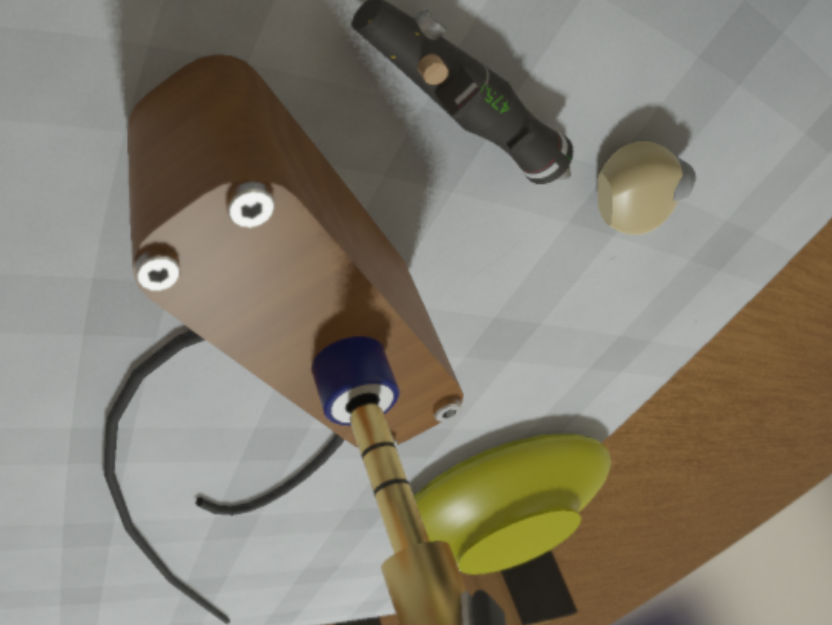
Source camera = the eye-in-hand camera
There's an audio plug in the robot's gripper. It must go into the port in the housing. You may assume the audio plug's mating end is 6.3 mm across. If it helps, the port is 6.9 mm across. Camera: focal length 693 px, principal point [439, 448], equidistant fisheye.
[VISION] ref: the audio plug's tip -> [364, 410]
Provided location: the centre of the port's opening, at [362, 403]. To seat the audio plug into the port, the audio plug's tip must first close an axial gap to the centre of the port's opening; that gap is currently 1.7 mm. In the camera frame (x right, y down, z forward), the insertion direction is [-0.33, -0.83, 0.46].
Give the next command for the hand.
It's lined up and straight, so push it straight in.
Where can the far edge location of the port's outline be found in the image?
[365, 413]
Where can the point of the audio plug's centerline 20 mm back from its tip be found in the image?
[397, 505]
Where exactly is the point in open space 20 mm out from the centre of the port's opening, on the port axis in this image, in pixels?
[394, 497]
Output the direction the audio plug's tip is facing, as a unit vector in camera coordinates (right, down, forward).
[-0.33, -0.83, 0.45]
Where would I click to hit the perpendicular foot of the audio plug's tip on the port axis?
[364, 411]
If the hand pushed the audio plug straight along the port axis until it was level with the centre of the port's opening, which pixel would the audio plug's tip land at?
[362, 403]
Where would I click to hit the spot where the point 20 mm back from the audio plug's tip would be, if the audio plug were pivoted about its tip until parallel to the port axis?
[397, 505]
